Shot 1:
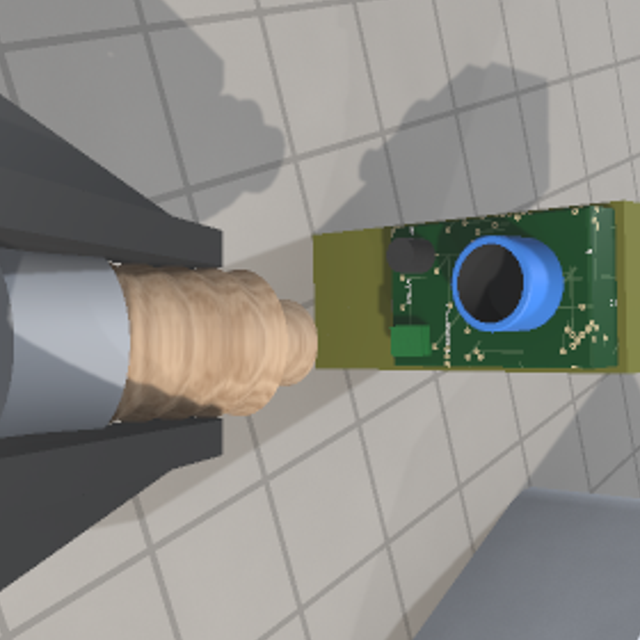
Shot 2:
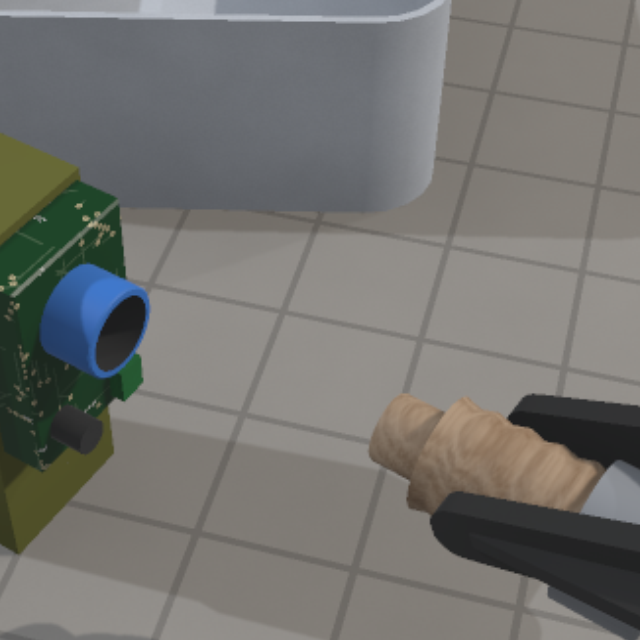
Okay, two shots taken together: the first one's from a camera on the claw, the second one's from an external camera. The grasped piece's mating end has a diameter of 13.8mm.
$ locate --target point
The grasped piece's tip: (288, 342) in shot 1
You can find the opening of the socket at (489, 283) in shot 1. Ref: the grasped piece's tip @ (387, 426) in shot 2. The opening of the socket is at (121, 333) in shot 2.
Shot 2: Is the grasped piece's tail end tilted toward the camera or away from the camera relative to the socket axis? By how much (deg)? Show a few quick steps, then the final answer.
Tip at (387, 426)
20 mm back along its center line: (485, 477)
If it were straight, that would be at (487, 473)
The difference has a component of 0.3 px toward the camera
At about 1.2 px/mm, that's 0.3 / 1.2 = 0.2 mm
Its tail end leans asin(0.2 / 20) = 1° that way, so its tip points away from the camera
Final answer: Toward, 1 deg
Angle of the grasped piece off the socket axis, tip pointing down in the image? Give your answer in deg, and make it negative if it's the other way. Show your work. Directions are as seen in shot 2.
Tip at (387, 426)
20 mm back along its center line: (485, 477)
If it were straight, that would be at (487, 473)
The difference has a component of 3.8 px down in the image
At about 5.72 px/mm, that's 3.8 / 5.72 = 0.7 mm
Its tail end leans asin(0.7 / 20) = 2° that way, so its tip points up in the image
Final answer: -2
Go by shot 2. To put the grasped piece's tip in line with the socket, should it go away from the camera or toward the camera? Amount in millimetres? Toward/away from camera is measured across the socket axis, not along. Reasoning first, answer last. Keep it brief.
Shot 2: tip at (387, 426), socket at (121, 333)
Shot 1: tip at (288, 342), socket at (489, 283)
Let g be the gap along the axis, d the offset away from shot 2's camera, and s the offset downward in shot 2
s ≈ -6.2 mm
In shot 2 it looks 50.2 mm out along the axis: 0.89 g + 0.46 d + 0.01 s = 50.2
In shot 1 it looks 10.0 mm across the axis (down is positive): 0.64 d - 0.76 s = 10.0
Solving: g = 52.2 mm, d = 8.3 mm
Final answer: Toward, 8.3 mm
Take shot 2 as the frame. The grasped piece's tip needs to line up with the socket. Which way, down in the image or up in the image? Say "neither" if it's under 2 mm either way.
Down
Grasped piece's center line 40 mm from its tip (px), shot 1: (65, 342)
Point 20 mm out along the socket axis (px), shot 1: (426, 282)
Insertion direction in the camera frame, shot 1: [0.68, -0.03, 0.73]
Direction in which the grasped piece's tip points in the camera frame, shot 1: [0.69, 0.00, 0.73]
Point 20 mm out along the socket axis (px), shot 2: (208, 376)
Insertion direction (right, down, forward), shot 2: [-0.84, -0.39, 0.38]
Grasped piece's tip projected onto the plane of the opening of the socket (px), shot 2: (153, 313)
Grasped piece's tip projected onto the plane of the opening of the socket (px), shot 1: (478, 334)
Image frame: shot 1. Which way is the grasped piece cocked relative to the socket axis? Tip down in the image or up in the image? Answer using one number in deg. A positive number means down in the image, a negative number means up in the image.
2
